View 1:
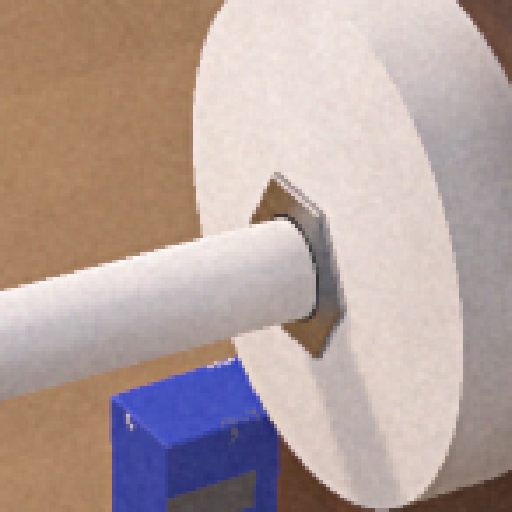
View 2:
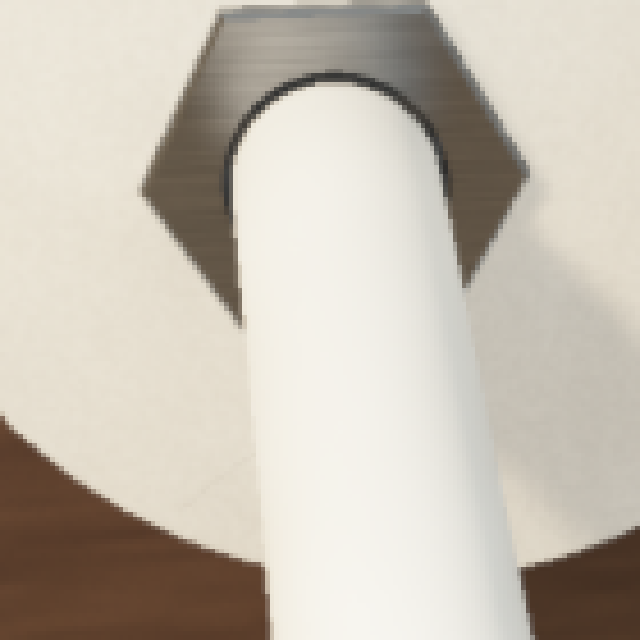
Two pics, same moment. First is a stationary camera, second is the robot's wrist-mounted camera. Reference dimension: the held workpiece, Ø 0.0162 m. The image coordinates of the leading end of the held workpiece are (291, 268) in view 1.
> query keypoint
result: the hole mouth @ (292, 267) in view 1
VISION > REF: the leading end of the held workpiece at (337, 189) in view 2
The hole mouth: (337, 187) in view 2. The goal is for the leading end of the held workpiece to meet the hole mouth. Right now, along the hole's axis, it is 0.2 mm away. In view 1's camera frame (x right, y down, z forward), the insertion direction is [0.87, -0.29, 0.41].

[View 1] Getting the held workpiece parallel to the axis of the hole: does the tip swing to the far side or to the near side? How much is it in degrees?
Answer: 0°
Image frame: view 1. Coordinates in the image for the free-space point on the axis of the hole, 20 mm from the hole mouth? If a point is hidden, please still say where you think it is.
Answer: (181, 297)
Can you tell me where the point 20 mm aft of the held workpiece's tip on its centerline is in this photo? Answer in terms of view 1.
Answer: (181, 297)
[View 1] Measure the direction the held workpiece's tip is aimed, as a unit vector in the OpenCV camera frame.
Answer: [0.87, -0.29, 0.41]
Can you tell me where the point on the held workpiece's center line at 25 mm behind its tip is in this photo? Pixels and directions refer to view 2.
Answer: (360, 354)
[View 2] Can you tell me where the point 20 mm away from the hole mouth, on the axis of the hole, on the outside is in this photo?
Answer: (355, 316)
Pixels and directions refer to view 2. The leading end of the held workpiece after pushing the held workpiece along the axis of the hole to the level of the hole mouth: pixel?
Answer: (337, 188)
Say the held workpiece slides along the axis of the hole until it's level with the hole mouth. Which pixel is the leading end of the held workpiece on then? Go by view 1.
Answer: (292, 268)
